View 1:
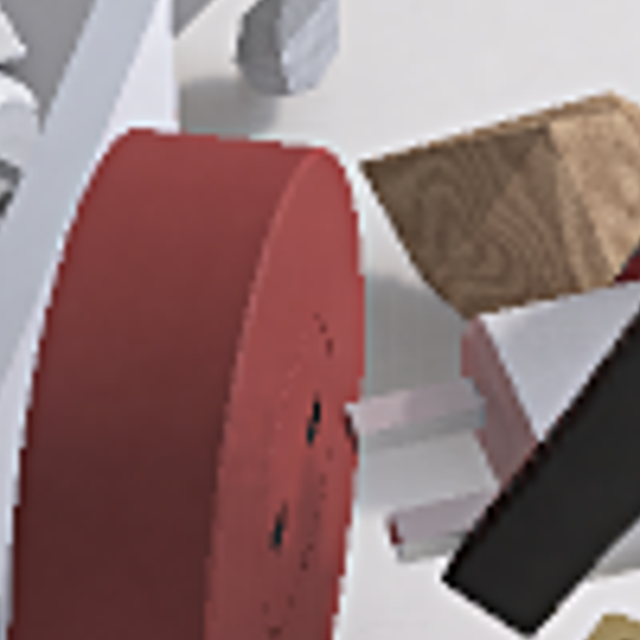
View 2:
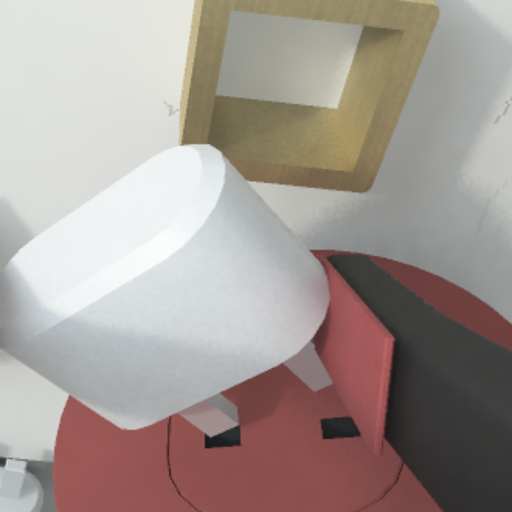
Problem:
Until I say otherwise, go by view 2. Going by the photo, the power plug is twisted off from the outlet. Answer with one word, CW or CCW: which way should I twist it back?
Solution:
CW
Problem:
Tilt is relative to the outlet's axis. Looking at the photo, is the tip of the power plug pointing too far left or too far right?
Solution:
It's pointing too far right.
